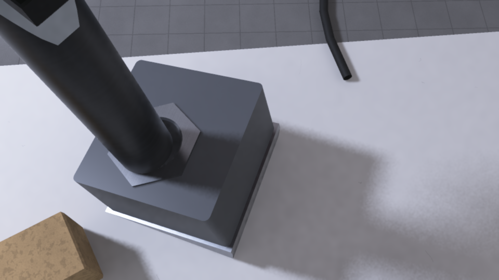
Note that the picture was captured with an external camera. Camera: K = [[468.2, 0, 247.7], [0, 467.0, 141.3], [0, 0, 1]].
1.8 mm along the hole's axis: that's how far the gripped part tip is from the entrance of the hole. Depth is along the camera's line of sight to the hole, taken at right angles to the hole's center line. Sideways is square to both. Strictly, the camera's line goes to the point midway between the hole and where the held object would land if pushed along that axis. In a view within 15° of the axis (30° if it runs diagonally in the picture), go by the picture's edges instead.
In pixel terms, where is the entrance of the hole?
[153, 142]
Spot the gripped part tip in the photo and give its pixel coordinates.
[145, 147]
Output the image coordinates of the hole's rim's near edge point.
[168, 161]
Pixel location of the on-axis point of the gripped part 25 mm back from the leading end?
[128, 126]
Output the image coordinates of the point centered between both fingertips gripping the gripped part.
[34, 10]
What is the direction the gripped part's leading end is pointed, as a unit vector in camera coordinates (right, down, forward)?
[0.15, 0.45, 0.88]
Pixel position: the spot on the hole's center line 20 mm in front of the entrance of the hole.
[139, 125]
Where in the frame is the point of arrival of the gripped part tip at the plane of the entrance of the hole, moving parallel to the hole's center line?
[146, 149]
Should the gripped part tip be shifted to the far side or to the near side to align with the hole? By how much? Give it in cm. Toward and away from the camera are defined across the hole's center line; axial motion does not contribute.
0.08 cm to the far side
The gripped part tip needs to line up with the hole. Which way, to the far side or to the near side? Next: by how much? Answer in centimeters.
0.08 cm to the far side
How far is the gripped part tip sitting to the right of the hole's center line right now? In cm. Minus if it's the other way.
-0.51
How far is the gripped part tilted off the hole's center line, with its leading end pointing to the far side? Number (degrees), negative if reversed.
2
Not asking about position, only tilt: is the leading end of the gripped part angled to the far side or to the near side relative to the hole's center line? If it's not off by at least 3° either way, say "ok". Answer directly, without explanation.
ok
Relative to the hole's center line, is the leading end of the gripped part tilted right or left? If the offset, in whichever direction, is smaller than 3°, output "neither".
neither
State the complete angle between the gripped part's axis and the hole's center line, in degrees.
2
